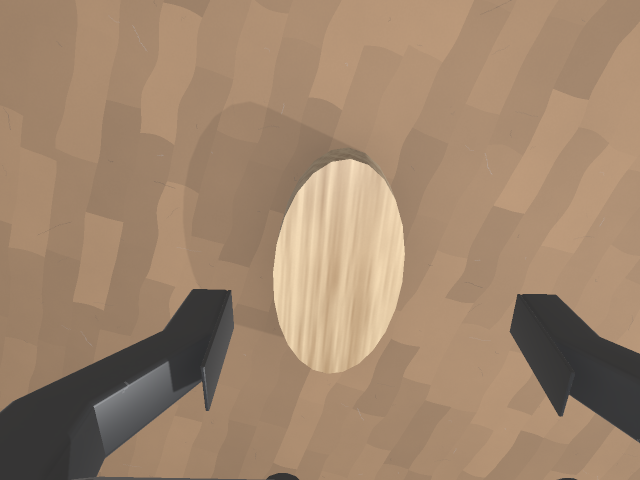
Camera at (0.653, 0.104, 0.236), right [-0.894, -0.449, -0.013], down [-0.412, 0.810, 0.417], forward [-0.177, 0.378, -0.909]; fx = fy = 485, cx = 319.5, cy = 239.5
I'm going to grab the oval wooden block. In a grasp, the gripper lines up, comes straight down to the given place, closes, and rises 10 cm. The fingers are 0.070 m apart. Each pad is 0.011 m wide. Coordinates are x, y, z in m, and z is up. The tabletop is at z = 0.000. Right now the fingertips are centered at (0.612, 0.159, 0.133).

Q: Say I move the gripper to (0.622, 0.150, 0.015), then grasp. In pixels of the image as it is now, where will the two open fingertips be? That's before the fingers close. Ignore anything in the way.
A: (266, 145) and (418, 147)

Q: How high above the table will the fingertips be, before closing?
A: 0.015 m

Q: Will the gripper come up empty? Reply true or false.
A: true

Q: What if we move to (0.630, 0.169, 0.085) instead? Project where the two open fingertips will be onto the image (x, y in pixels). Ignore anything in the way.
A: (196, 234) and (400, 237)

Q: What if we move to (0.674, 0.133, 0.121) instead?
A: (34, 92) and (339, 96)

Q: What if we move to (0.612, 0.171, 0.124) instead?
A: (221, 324) and (475, 328)
